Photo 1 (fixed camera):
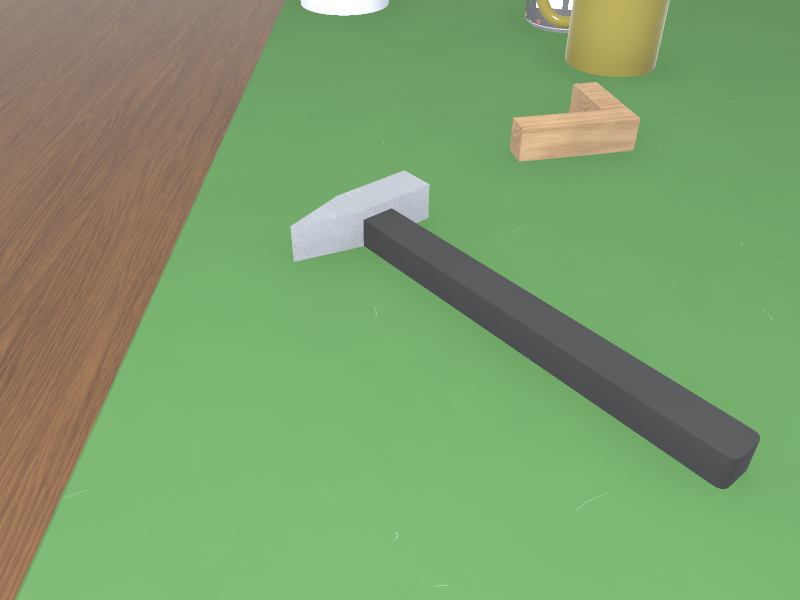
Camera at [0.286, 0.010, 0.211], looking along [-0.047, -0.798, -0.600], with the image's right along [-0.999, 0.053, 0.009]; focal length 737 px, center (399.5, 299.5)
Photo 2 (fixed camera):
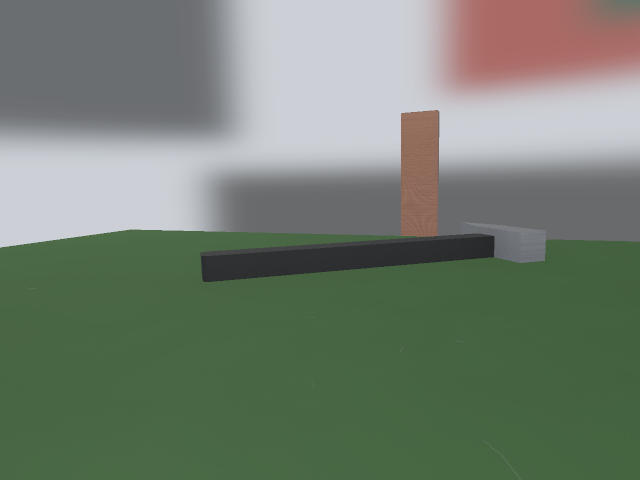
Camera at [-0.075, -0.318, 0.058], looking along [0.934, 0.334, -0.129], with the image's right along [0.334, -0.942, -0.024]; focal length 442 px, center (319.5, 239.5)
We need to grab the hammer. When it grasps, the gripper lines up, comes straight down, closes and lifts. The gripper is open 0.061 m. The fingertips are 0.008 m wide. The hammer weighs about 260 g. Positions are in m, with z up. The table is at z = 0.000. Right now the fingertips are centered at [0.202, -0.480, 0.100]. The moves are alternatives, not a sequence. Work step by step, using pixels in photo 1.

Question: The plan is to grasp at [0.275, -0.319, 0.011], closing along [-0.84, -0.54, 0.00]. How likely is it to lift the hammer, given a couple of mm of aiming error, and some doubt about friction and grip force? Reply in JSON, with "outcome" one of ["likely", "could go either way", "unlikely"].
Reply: Open fingertips: [334, 246] and [431, 211]
Their height above the table: 0.011 m
Way in: clear.
The fingers overlap it by 0.005 m from their tips.
Width at the pads: 0.019 m
Once gripped, the pads press on it head-on.
Weight: about 260 g
Center of mass: [388, 226], 0.002 m horizontally from the middle of where it's gripped
The pads can hold that.
Answer: {"outcome": "likely"}

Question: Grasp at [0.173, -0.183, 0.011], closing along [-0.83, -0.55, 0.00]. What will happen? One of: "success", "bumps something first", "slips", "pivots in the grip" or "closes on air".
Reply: Open fingertips: [614, 443] and [716, 375]
Their height above the table: 0.011 m
Way in: clear.
The fingers overlap it by 0.005 m from their tips.
Width at the pads: 0.019 m
Once gripped, the pads press on it head-on.
Weight: about 260 g
Center of mass: [388, 226], 0.171 m horizontally from the middle of where it's gripped
That's more twist than the pads can resist.
Answer: pivots in the grip

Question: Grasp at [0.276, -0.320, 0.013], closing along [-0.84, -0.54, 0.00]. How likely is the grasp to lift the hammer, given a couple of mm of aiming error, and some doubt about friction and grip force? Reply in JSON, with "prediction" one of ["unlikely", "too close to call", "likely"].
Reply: Open fingertips: [332, 241] and [429, 206]
Their height above the table: 0.013 m
Way in: clear.
The fingers overlap it by 0.003 m from their tips.
Width at the pads: 0.019 m
Once gripped, the pads press on it head-on.
Weight: about 260 g
Center of mass: [388, 226], 0.002 m horizontally from the middle of where it's gripped
The pads can hold that.
Answer: {"prediction": "likely"}

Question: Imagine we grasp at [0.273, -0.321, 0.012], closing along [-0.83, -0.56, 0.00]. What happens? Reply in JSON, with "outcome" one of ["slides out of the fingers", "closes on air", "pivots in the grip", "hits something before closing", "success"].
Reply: Open fingertips: [338, 242] and [433, 206]
Their height above the table: 0.012 m
Way in: clear.
The fingers overlap it by 0.004 m from their tips.
Width at the pads: 0.018 m
Once gripped, the pads press on it head-on.
Weight: about 260 g
Center of mass: [388, 226], 0.002 m horizontally from the middle of where it's gripped
The pads can hold that.
Answer: {"outcome": "success"}

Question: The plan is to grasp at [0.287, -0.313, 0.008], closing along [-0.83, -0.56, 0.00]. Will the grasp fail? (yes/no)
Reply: Open fingertips: [310, 258] and [408, 221]
Their height above the table: 0.008 m
Way in: clear.
The fingers overlap it by 0.008 m from their tips.
Width at the pads: 0.018 m
Once gripped, the pads press on it head-on.
Weight: about 260 g
Center of mass: [388, 226], 0.002 m horizontally from the middle of where it's gripped
The pads can hold that.
Answer: no
